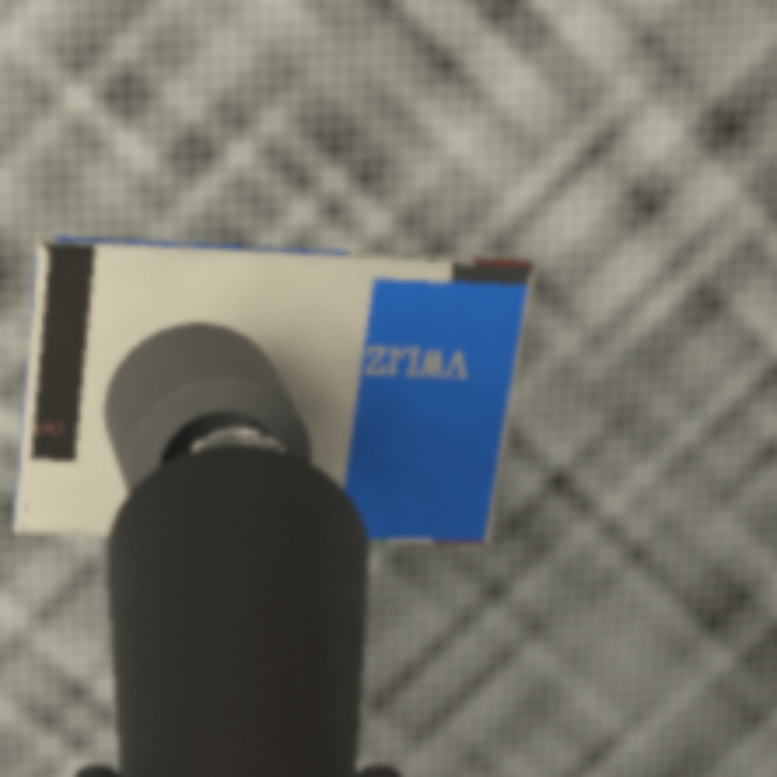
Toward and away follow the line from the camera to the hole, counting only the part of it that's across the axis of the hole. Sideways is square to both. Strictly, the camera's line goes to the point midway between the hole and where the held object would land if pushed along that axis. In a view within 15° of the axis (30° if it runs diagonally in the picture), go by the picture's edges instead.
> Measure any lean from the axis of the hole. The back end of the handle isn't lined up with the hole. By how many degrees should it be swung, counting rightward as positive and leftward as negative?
+12°

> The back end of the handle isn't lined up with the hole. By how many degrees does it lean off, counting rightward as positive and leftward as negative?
-12°

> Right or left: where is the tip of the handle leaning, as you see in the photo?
right

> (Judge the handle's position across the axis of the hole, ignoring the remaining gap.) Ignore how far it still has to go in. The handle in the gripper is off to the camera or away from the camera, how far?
To the camera, 4.5 mm.
